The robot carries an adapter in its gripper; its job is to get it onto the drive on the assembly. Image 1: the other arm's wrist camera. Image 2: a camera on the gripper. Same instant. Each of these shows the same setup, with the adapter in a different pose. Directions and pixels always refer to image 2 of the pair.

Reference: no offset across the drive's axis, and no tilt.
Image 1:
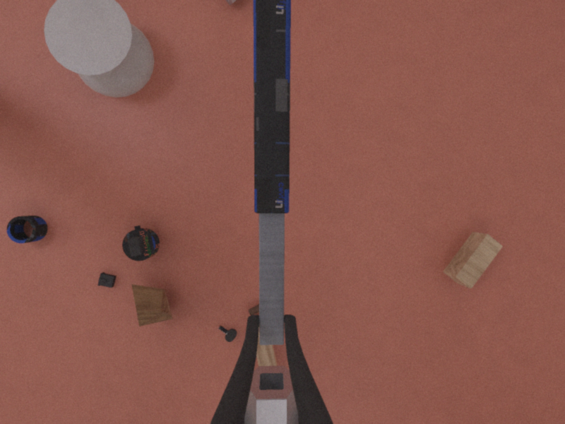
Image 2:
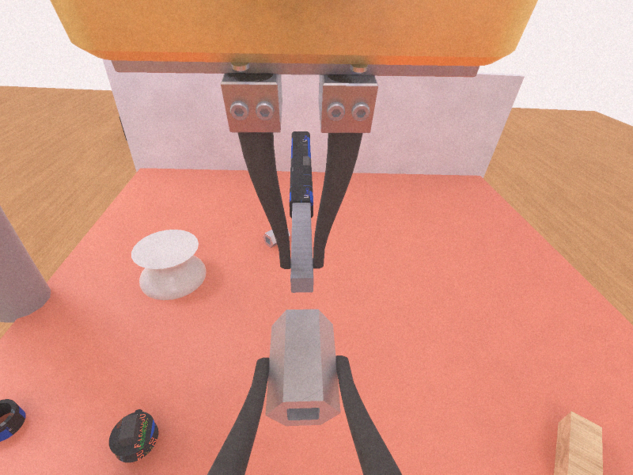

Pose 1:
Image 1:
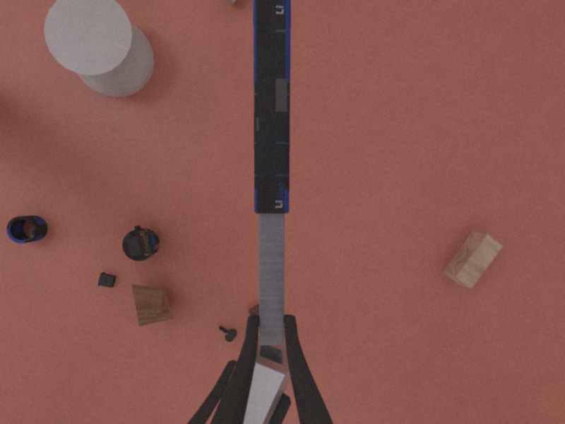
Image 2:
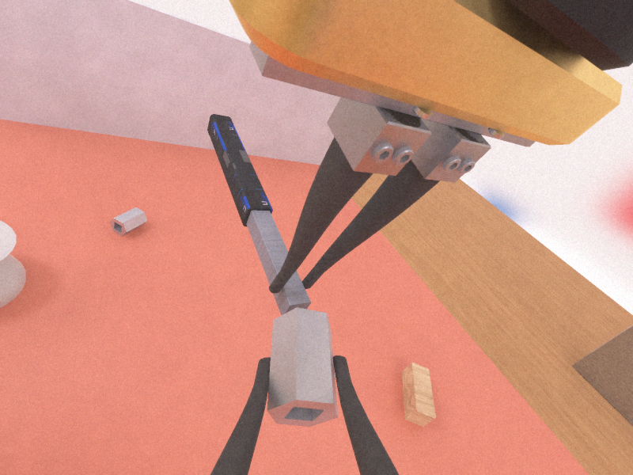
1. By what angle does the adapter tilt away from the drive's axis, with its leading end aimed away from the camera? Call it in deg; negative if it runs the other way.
13

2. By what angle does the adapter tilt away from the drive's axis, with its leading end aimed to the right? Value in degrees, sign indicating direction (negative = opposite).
19

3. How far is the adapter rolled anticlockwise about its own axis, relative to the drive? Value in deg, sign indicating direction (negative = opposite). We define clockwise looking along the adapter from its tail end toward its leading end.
2

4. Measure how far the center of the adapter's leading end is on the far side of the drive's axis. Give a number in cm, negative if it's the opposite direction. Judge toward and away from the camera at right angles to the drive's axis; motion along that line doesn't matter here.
-0.01
